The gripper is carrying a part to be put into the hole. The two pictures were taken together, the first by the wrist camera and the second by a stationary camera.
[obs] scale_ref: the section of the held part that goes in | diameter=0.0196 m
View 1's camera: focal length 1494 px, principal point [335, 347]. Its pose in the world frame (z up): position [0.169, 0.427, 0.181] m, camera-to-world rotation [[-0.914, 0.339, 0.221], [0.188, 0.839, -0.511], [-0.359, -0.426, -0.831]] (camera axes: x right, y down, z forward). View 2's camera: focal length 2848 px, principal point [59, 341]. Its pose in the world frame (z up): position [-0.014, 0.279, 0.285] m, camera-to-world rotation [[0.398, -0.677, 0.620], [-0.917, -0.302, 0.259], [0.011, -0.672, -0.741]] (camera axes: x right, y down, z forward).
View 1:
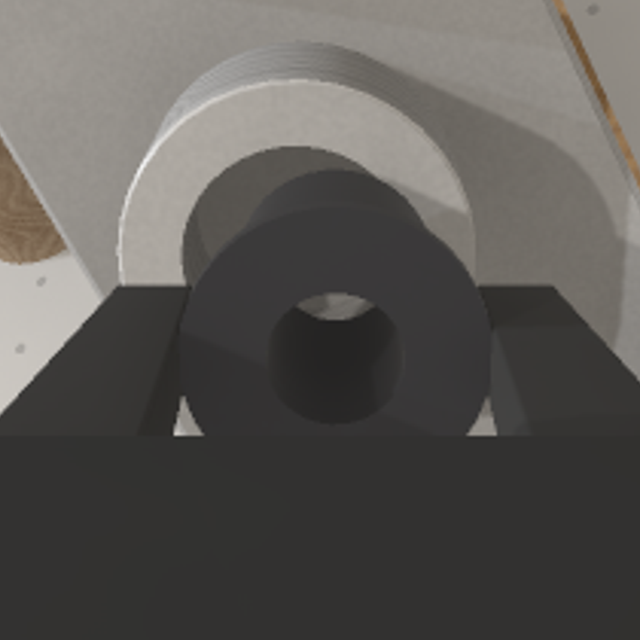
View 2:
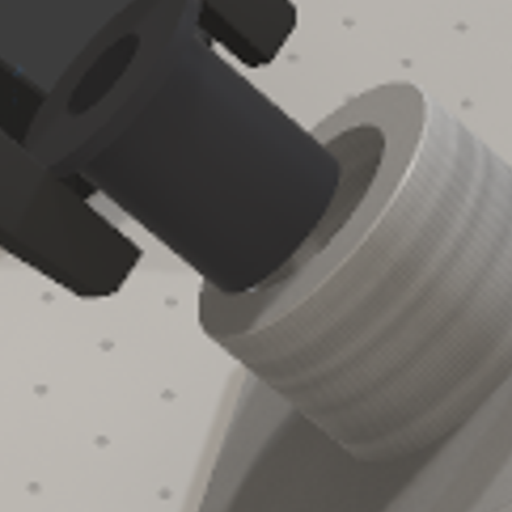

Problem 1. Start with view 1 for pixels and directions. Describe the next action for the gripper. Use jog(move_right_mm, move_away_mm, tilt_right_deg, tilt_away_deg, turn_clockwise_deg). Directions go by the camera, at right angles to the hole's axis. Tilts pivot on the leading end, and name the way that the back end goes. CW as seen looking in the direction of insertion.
jog(-3.9, 0.2, 0, 0, 0)
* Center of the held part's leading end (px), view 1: [335, 264]
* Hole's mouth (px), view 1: [296, 259]
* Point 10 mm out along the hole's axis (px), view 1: [294, 290]
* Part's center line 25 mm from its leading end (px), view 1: [335, 354]
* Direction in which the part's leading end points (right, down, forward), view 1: [0.00, -0.35, 0.94]
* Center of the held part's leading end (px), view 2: [277, 223]
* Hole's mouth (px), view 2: [308, 207]
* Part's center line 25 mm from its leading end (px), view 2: [112, 83]
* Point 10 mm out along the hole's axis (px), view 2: [244, 152]
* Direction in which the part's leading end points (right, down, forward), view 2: [0.74, 0.60, 0.32]
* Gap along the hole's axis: 2.1 mm
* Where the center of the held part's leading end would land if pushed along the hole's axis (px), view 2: [290, 235]
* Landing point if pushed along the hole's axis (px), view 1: [335, 258]
